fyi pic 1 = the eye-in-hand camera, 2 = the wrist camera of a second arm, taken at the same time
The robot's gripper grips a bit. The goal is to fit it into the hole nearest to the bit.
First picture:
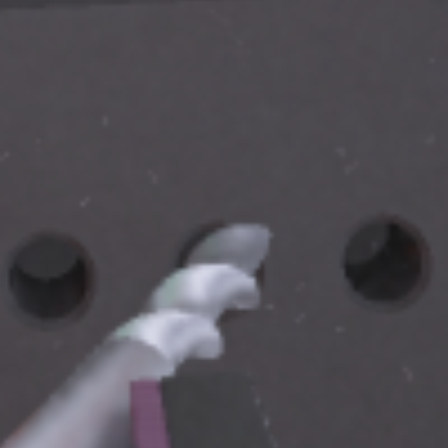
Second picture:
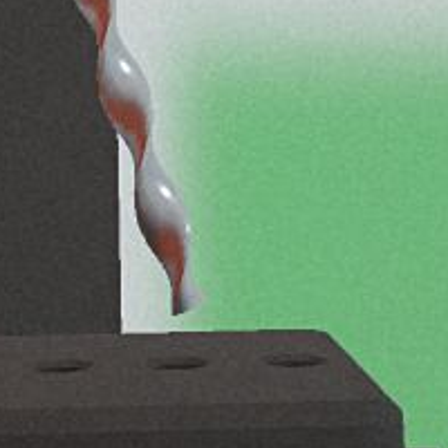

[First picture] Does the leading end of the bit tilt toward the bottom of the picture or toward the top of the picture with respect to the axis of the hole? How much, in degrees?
1 degree up
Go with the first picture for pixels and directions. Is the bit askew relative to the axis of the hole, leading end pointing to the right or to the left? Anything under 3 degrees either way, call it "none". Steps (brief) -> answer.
Leading end at (242, 256)
50 mm back along its center line: (92, 431)
If it were straight, that would be at (327, 419)
The difference has a component of 232.9 px to the left
At about 17.53 px/mm, that's 232.9 / 17.53 = 13.3 mm
Its back end leans asin(13.3 / 50) = 15° that way, so its leading end points to the right
Final answer: Right
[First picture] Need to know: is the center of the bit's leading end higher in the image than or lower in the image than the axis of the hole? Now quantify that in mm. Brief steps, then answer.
Leading end at (242, 256), hole at (216, 272)
Gap along the axis ≈ 5.9 mm
Pushed straight in, it lands at (235, 243)
Its miss has a component of 28.8 px toward the top of the picture
Scale that way ≈ 12.86 px/mm
Offset = 28.8 / 12.86 = 2.2 mm
Final answer: 2.2 mm higher
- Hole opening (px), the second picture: (176, 363)
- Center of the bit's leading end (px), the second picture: (189, 307)
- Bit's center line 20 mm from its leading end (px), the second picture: (140, 144)
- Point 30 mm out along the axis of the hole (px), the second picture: (169, 103)
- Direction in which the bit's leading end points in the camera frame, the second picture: [0.29, 0.95, -0.11]
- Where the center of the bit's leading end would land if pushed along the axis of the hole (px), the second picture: (190, 359)
